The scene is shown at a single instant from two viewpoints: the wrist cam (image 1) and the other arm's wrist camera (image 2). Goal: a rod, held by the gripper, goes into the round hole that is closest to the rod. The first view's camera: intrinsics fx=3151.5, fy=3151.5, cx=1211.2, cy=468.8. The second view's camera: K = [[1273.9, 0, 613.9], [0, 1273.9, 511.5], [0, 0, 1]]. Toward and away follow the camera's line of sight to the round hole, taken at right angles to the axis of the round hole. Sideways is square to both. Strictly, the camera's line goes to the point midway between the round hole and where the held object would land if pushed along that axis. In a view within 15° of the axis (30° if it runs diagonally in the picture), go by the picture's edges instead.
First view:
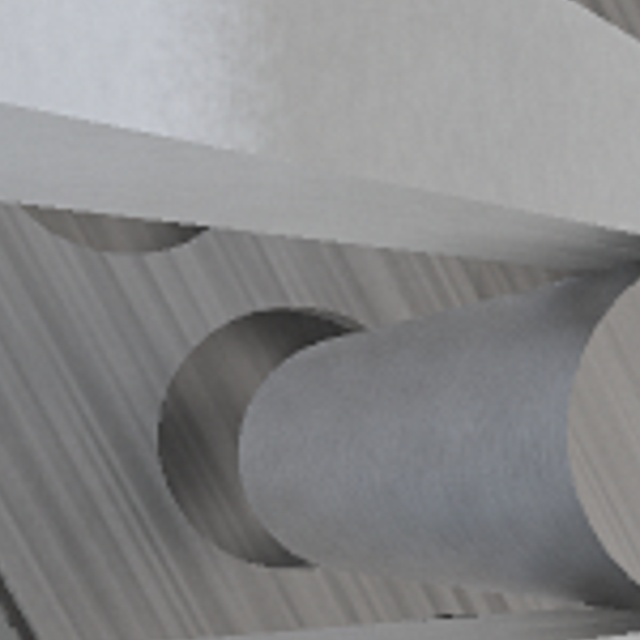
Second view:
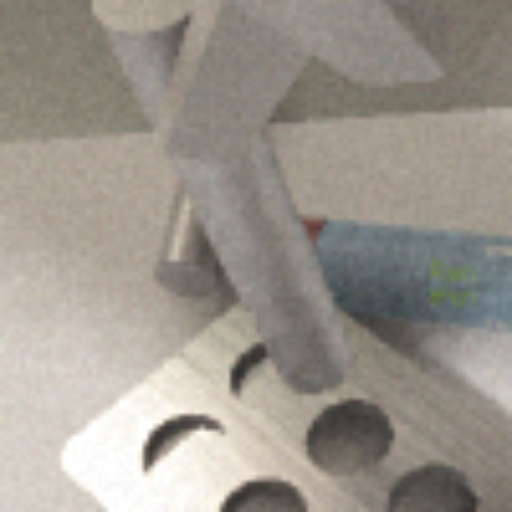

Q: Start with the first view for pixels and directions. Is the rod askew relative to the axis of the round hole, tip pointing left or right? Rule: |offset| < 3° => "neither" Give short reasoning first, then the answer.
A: Tip at (360, 454)
50 mm back along its center line: (562, 443)
If it were straight, that would be at (564, 449)
The difference has a component of 2.9 px left
At about 22.43 px/mm, that's 2.9 / 22.43 = 0.1 mm
Its rear end leans asin(0.1 / 50) = 0° that way
Final answer: neither
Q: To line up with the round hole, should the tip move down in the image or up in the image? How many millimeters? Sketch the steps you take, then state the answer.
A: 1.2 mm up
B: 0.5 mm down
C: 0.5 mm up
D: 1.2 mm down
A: Tip at (360, 454), round hole at (296, 438)
Gap along the axis ≈ 24.2 mm
Pushed straight in, it lands at (294, 456)
Its miss has a component of 17.9 px down in the image
Scale that way ≈ 15.25 px/mm
Offset = 17.9 / 15.25 = 1.2 mm
Final answer: A
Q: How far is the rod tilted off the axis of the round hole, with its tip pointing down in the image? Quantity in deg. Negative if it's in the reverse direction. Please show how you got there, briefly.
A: Tip at (360, 454)
50 mm back along its center line: (562, 443)
If it were straight, that would be at (564, 449)
The difference has a component of 6.3 px up in the image
At about 22.6 px/mm, that's 6.3 / 22.6 = 0.3 mm
Its rear end leans asin(0.3 / 50) = 0° that way
Final answer: 0
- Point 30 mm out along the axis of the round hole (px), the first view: (381, 433)
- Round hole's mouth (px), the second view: (349, 437)
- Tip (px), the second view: (316, 361)
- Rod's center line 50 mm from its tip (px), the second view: (226, 164)
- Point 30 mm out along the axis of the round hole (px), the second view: (308, 347)
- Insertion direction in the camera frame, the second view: [0.05, 0.47, 0.88]
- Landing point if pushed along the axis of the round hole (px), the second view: (348, 432)
